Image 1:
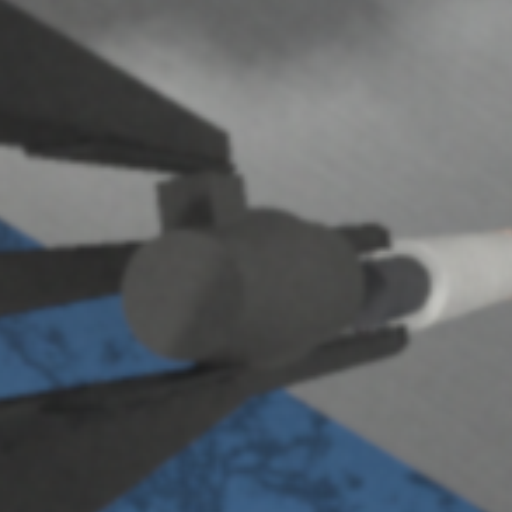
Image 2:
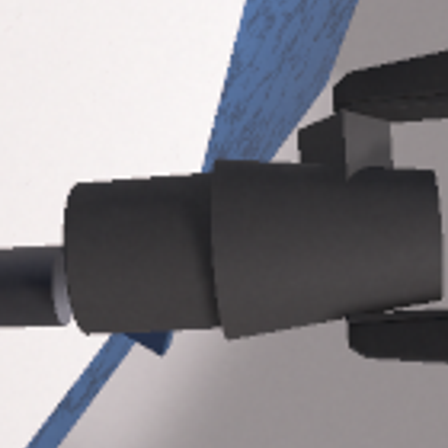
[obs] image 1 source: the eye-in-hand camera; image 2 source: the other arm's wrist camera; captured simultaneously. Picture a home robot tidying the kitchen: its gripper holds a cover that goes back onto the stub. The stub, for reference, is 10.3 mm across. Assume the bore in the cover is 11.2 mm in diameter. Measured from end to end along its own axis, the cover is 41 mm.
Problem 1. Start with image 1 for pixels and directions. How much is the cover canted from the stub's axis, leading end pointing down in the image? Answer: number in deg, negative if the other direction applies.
+1
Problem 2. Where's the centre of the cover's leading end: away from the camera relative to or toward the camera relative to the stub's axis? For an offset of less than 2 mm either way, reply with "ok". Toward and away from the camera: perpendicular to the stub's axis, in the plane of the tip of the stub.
Away
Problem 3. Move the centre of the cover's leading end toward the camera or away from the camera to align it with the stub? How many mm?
Toward, 6 mm
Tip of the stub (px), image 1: [356, 295]
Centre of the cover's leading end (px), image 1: [304, 283]
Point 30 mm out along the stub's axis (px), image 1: [277, 312]
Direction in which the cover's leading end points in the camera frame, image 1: [0.22, -0.03, 0.98]
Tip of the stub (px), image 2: [64, 285]
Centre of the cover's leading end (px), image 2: [81, 259]
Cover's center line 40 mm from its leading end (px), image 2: [424, 236]
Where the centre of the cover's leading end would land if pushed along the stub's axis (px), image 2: [49, 260]
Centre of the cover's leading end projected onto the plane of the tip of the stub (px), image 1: [314, 282]
